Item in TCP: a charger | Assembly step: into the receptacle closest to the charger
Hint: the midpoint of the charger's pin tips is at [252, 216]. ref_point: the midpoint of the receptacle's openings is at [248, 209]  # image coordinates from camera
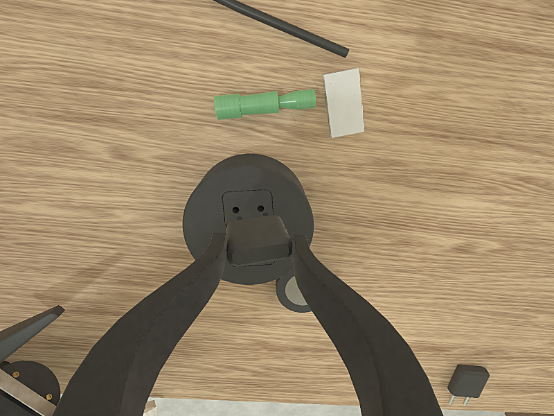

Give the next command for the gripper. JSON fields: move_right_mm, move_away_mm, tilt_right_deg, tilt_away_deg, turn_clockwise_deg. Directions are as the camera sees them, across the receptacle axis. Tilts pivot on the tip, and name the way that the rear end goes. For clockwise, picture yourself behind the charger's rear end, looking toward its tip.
{"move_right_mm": -3.8, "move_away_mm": 0.1, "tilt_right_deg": -7, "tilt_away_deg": 1, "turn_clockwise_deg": 3}
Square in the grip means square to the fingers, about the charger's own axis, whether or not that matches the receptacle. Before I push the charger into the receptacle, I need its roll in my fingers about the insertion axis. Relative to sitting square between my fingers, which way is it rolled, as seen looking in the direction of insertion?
Counterclockwise
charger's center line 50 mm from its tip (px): [259, 249]
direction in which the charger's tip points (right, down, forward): [-0.17, -0.32, 0.93]
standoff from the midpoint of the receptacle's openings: 14 mm
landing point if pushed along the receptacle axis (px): [253, 209]
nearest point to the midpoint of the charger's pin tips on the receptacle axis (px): [247, 216]
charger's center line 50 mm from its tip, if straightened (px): [249, 250]
